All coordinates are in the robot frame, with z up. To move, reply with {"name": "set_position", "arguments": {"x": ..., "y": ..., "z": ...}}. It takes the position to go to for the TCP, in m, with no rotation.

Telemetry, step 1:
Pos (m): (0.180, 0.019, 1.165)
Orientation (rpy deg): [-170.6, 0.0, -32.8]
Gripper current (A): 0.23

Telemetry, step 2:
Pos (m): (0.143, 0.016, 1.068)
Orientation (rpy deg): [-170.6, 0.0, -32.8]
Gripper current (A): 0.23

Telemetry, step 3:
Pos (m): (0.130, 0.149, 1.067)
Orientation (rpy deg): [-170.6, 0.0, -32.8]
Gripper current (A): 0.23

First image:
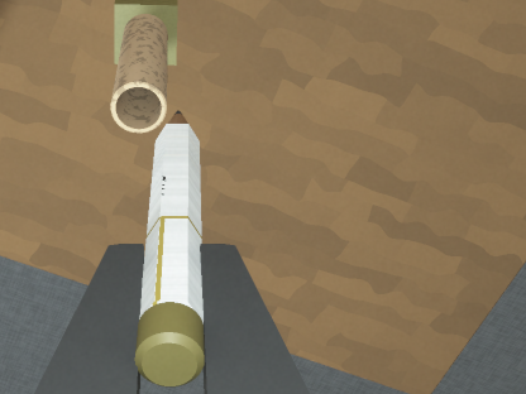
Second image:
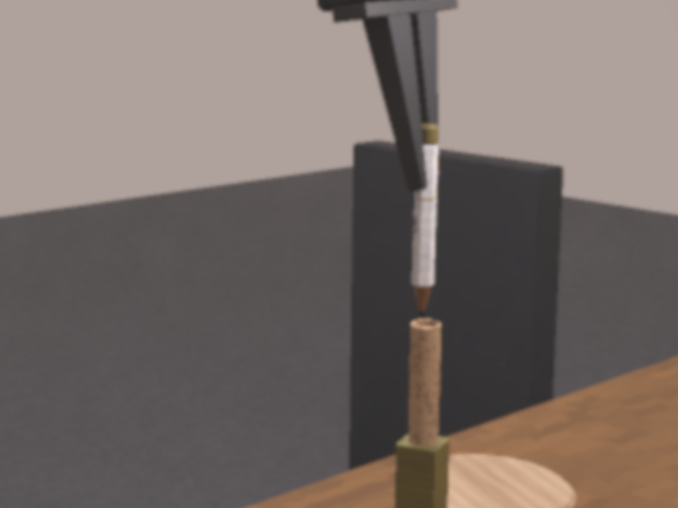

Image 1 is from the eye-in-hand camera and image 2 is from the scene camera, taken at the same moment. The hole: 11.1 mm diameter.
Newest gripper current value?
0.23 A
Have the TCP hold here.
{"name": "set_position", "arguments": {"x": 0.130, "y": 0.149, "z": 1.067}}
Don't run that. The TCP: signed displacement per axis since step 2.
(-0.013, 0.133, -0.001)
